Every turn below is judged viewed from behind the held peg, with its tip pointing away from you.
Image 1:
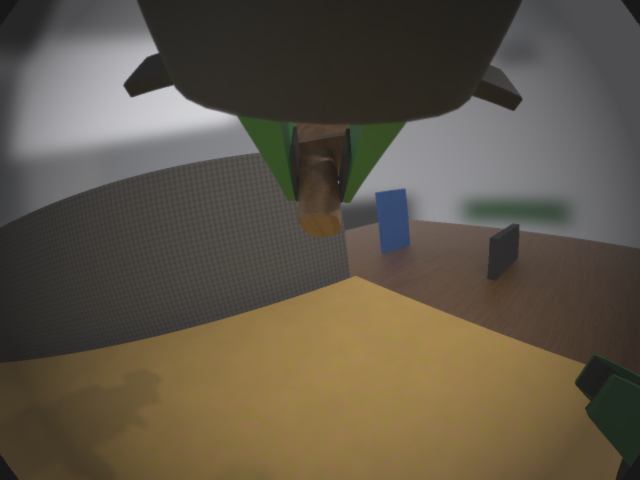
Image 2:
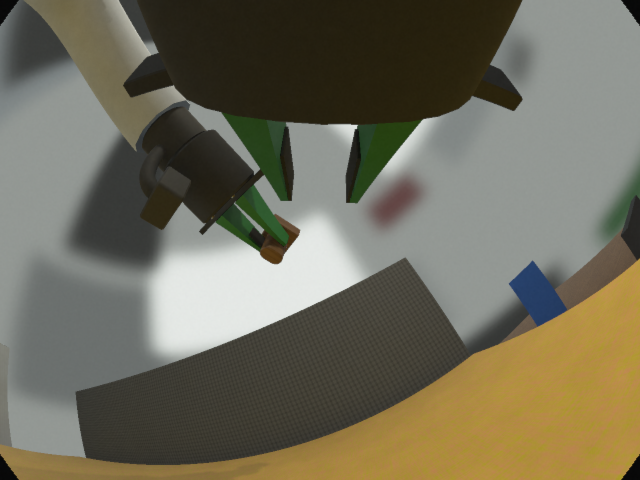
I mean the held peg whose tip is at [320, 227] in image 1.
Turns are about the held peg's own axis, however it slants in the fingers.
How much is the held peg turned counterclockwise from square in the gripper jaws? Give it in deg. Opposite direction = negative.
-15
